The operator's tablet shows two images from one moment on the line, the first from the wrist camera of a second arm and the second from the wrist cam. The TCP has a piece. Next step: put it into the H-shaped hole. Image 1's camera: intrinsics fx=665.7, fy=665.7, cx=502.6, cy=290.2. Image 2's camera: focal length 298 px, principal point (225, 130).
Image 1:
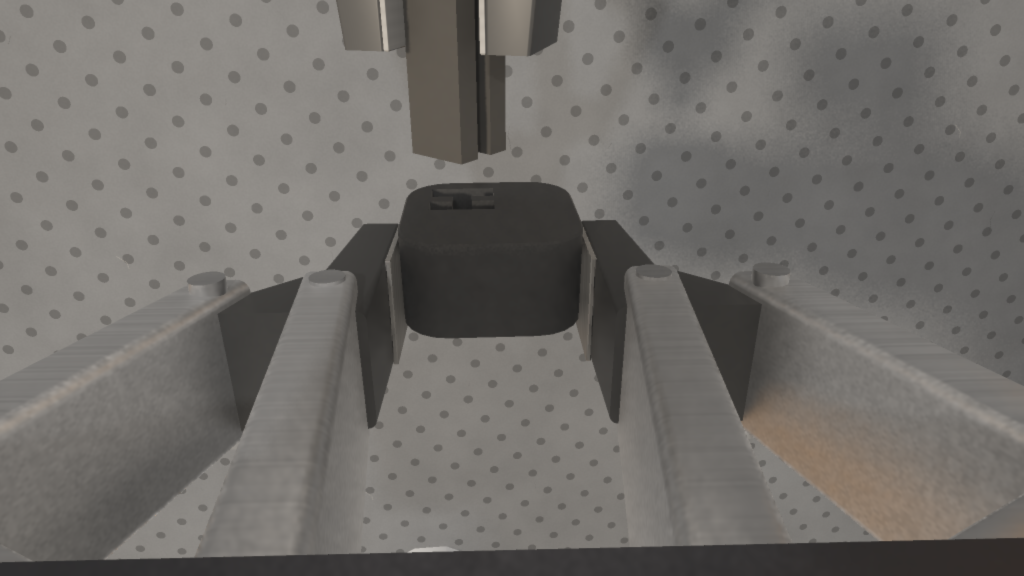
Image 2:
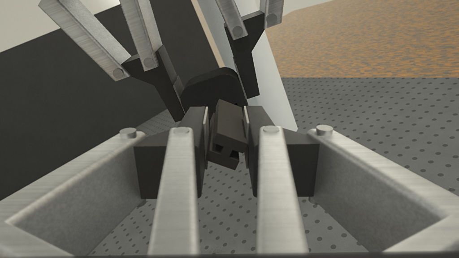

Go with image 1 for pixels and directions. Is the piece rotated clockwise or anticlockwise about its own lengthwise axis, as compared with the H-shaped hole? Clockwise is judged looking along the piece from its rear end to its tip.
clockwise

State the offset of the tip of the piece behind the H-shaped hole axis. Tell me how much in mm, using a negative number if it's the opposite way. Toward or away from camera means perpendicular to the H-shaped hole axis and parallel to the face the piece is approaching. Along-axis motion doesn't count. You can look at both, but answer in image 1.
-5.5

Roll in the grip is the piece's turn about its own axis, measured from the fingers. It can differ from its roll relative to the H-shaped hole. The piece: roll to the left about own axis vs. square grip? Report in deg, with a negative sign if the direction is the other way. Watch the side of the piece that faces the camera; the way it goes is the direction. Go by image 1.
23
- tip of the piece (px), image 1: (459, 151)
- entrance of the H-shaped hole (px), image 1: (462, 198)
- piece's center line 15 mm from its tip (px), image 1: (456, 54)
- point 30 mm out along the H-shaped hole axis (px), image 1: (455, 14)
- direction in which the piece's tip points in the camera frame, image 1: [0.01, 0.89, 0.45]
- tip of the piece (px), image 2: (225, 113)
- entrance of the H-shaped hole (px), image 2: (229, 117)
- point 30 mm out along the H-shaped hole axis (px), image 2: (230, 143)
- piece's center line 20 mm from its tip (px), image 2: (226, 131)
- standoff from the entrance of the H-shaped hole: 9.9 mm
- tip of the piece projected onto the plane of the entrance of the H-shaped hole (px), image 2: (225, 106)
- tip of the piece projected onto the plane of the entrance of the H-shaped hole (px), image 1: (461, 209)

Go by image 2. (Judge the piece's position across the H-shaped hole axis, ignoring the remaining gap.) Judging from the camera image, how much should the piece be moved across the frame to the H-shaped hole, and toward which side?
1.7 mm toward the right

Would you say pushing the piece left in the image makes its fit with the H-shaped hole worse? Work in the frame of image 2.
Yes
